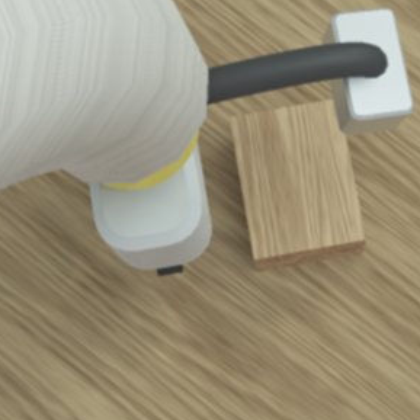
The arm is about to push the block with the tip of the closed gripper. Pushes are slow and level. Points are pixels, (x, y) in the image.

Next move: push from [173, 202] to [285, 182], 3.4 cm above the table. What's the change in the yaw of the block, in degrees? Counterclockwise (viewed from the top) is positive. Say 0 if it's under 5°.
0
